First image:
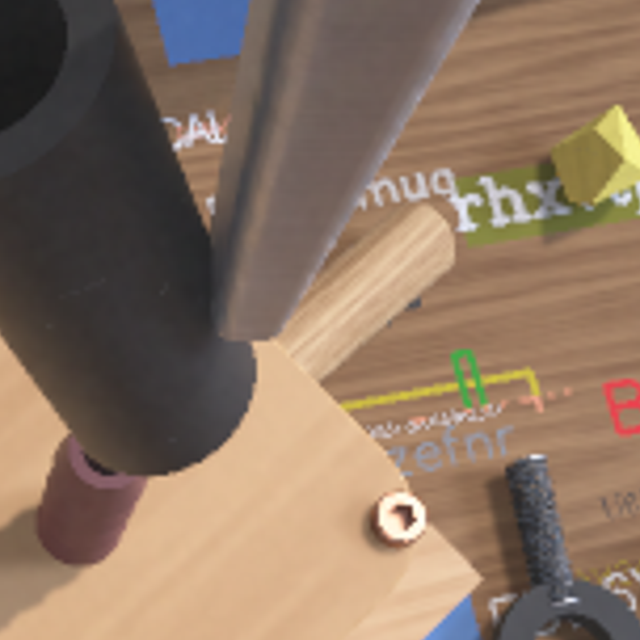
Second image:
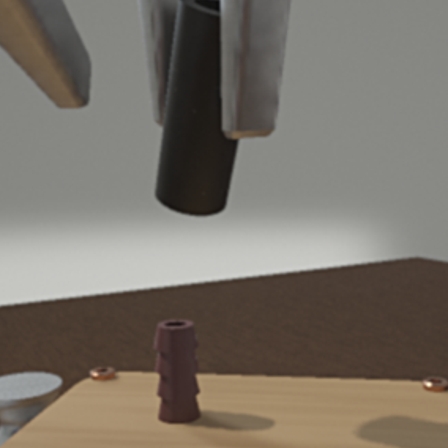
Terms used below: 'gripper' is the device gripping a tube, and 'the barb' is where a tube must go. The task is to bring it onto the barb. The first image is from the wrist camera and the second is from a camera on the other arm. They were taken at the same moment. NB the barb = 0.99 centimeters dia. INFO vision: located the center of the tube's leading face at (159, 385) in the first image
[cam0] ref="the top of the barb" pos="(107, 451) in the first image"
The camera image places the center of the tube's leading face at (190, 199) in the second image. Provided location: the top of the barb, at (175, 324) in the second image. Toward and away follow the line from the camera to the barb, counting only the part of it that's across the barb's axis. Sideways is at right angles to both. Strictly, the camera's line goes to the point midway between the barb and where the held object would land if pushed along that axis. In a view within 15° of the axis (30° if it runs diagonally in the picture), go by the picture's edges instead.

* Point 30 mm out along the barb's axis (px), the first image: (164, 305)
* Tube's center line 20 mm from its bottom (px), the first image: (84, 249)
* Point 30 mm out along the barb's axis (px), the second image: (169, 186)
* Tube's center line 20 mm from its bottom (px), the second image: (205, 109)
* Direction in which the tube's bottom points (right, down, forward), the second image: [-0.22, 0.80, 0.56]
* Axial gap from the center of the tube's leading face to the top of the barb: 27.0 mm
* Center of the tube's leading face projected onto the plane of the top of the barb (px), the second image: (195, 320)
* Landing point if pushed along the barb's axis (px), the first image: (108, 502)
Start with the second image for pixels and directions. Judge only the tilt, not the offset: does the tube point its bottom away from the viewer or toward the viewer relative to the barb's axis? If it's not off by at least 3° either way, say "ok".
Away
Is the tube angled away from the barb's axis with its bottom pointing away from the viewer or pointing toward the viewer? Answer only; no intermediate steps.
Away
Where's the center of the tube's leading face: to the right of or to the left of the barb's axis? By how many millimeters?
4.4 mm right
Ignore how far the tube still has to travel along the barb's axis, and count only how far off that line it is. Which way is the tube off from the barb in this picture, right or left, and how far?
Right, 4.4 mm
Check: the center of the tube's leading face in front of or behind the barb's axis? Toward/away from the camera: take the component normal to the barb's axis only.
Behind
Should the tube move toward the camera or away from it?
toward
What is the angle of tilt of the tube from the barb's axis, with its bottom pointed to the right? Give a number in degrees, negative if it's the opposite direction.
-9.8
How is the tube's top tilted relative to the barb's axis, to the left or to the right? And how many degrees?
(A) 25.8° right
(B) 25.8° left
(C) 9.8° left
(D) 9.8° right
D
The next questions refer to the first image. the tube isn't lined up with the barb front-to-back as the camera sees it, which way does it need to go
back, away from the camera
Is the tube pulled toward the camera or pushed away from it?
pulled
